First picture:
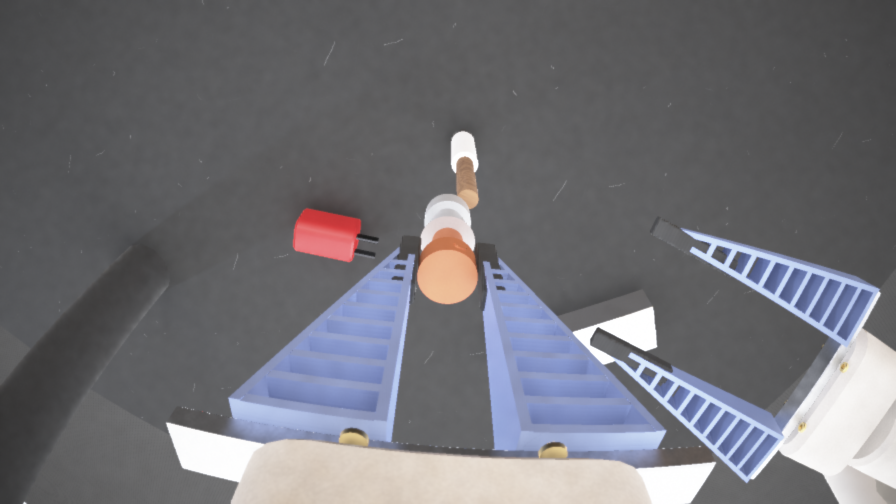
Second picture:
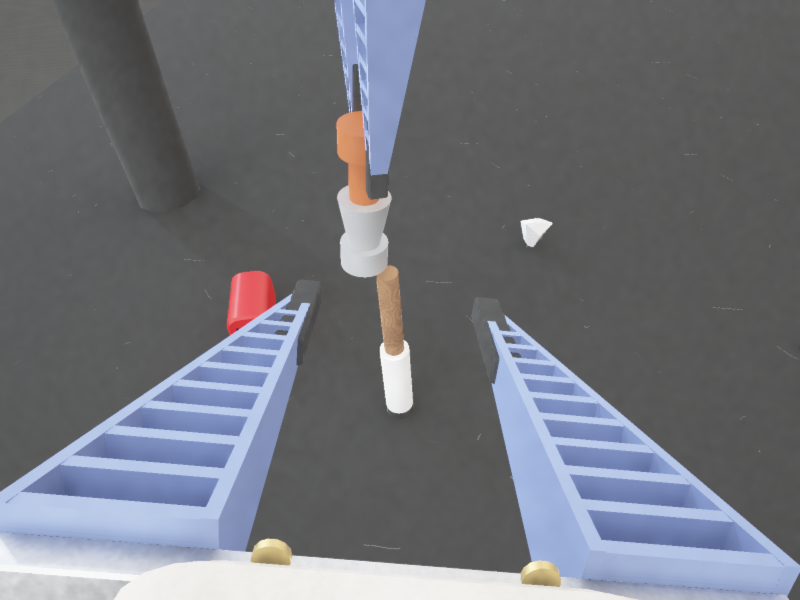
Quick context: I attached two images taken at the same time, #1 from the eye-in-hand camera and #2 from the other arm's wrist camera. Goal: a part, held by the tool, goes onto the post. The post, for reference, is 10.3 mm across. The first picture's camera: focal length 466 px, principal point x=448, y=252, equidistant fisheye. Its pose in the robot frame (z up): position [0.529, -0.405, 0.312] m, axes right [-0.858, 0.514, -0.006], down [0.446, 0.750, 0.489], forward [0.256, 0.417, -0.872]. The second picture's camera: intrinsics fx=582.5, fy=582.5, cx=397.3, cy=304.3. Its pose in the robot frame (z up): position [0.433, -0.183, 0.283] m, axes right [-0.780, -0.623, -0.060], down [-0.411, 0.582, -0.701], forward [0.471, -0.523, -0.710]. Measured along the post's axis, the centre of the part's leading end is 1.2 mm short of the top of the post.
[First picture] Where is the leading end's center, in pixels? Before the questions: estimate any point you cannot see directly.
x=447, y=214
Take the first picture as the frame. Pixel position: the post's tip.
x=467, y=199
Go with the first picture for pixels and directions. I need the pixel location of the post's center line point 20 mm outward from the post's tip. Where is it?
x=469, y=217
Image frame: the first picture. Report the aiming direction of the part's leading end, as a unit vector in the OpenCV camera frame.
[0.00, -0.40, 0.92]
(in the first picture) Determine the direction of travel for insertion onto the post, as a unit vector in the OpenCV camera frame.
[0.01, -0.49, 0.87]
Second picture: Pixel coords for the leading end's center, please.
x=364, y=262
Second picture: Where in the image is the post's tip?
x=386, y=272
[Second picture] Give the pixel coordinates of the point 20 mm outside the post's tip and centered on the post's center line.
x=383, y=238
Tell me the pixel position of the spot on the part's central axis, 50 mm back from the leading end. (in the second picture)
x=364, y=165
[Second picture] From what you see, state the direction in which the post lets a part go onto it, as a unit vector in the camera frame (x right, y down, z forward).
[0.06, 0.70, 0.71]
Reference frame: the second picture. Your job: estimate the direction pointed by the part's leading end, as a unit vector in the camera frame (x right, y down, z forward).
[-0.04, 0.72, 0.69]
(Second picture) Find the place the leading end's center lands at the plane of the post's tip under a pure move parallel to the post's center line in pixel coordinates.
x=364, y=264
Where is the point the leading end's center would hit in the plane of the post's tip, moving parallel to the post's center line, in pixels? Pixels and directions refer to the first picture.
x=447, y=213
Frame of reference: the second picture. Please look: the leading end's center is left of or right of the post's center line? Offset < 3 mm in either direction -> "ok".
Left
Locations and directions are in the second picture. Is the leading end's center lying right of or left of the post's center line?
Left
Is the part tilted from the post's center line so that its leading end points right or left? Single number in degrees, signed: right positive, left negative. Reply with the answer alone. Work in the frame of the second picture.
-6
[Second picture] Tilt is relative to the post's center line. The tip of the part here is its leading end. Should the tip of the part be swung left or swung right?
It should be swung right.
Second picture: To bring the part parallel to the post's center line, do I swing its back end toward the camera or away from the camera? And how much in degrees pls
Toward, 1 deg
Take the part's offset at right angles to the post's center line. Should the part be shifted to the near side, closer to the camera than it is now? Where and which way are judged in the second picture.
Yes
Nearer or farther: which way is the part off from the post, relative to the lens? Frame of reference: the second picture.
Farther
